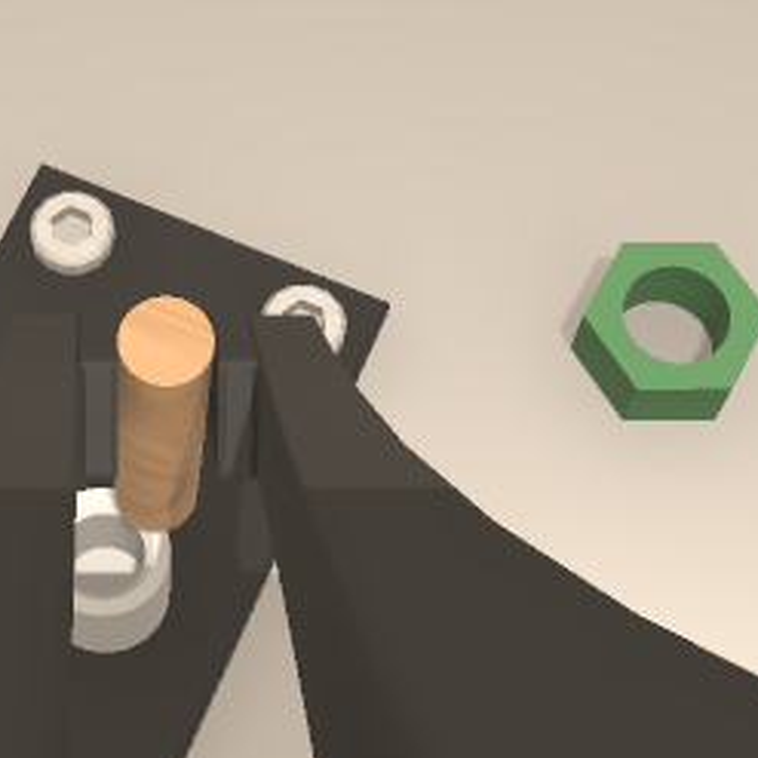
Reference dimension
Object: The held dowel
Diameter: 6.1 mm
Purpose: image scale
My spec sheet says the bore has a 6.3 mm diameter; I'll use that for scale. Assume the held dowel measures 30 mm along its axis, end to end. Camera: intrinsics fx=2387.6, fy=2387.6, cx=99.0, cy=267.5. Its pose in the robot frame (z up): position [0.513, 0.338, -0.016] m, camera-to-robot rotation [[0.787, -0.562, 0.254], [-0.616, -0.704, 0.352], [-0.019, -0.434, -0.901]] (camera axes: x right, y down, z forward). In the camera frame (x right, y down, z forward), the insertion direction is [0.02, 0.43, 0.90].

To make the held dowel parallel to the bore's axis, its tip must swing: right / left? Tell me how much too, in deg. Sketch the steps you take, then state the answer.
Tip at (155, 492)
20 mm back along its center line: (162, 396)
If it were straight, that would be at (156, 387)
The difference has a component of 5.7 px right
At about 15.13 px/mm, that's 5.7 / 15.13 = 0.4 mm
Its top leans asin(0.4 / 20) = 1° that way, so its tip points left
Answer: right, 1°
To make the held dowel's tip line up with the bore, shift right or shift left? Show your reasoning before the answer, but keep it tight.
Tip at (155, 492), bore at (103, 551)
Gap along the axis ≈ 1.7 mm
Pushed straight in, it lands at (155, 500)
Its miss has a component of 53.6 px right
Scale that way ≈ 13.51 px/mm
Offset = 53.6 / 13.51 = 4.0 mm
Answer: left
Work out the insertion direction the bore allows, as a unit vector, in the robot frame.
[0.00, 0.00, -1.00]
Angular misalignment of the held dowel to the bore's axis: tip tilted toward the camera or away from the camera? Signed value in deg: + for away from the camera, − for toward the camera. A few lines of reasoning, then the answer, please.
If it were straight, the held dowel would be seen about 20° from end-on
It's seen about 19° from end-on
Its top leans 20 - 19 = 1° toward the camera, so its tip points away from the camera
Answer: 1
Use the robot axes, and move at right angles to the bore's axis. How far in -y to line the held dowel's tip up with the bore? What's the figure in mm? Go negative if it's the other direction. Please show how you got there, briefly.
Move right ≈ -4.0 mm, along [0.80, -0.60, 0.00]
Move away from the camera ≈ -3.8 mm, along [0.60, 0.80, 0.00]
y: -4.0 × -0.6 + -3.8 × 0.8 = -0.6 mm
Answer: 0.6
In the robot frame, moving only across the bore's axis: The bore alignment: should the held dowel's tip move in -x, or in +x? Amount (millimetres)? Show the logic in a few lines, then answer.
Move right ≈ -4.0 mm, along [0.80, -0.60, 0.00]
Move away from the camera ≈ -3.8 mm, along [0.60, 0.80, 0.00]
x: -4.0 × 0.8 + -3.8 × 0.6 = -5.5 mm
Answer: -x, 5.5 mm
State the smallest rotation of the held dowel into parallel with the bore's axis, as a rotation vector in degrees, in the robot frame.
[-2, 0, 0]
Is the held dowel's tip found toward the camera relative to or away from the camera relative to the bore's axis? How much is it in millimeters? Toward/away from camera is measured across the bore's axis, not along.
away, 3.8 mm
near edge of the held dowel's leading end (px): (156, 532)
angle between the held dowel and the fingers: 36°
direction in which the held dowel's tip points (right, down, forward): [0.00, 0.40, 0.91]
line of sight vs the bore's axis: 19°
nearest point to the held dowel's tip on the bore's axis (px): (102, 543)
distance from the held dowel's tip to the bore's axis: 5.5 mm
